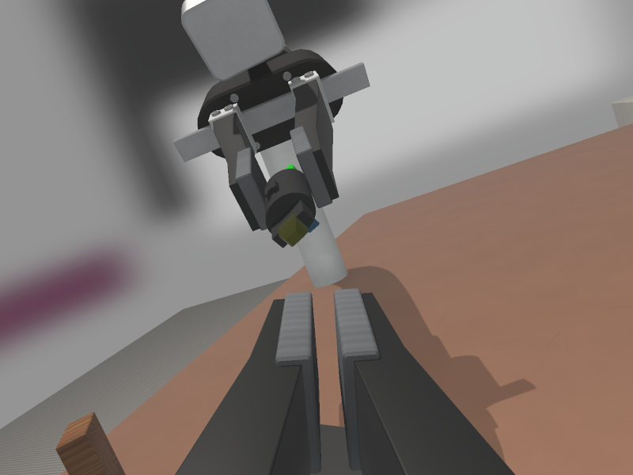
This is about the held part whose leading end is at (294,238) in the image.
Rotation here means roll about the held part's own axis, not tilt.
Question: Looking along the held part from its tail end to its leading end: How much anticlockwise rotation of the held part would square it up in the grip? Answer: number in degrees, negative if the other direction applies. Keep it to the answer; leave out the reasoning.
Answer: 23

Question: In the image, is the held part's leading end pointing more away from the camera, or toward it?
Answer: toward
